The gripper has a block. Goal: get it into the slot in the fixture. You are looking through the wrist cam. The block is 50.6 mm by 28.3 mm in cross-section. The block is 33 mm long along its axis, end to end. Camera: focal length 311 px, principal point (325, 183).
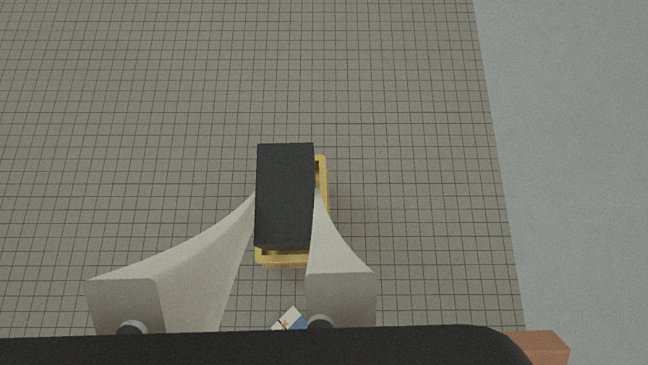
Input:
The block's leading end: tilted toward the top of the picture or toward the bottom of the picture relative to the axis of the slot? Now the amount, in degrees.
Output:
0°
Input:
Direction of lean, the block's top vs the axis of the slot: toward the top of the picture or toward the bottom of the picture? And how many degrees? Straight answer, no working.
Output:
0°
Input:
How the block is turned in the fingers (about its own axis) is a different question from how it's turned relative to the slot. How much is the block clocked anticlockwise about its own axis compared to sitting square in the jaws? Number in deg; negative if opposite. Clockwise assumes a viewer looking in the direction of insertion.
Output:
0
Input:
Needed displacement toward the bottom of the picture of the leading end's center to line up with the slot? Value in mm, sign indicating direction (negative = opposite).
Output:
0
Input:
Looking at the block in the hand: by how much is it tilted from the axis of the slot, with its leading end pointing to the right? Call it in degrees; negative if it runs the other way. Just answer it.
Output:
0
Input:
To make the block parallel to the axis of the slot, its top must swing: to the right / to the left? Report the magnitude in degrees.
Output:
0°
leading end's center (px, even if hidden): (291, 205)
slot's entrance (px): (291, 205)
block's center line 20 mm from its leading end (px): (287, 197)
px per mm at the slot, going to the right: 1.7
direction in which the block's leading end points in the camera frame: [0.00, 0.28, 0.96]
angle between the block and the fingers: 33°
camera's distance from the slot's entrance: 18.3 cm
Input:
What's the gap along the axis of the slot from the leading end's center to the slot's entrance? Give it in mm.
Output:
Hard to tell when looking along the axis: about 0 to 8 mm. A look from the side would settle it.
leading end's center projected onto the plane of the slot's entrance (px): (291, 206)
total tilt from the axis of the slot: 0°
